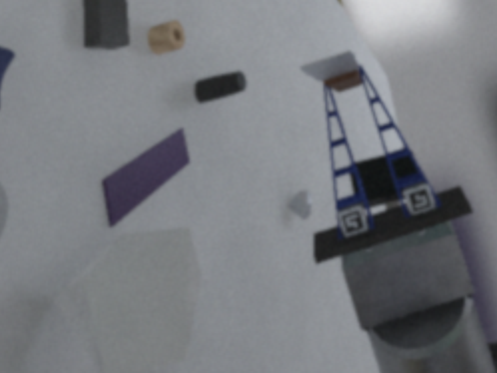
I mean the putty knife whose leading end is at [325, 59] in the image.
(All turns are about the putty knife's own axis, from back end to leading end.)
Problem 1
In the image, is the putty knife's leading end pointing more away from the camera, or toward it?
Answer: Toward
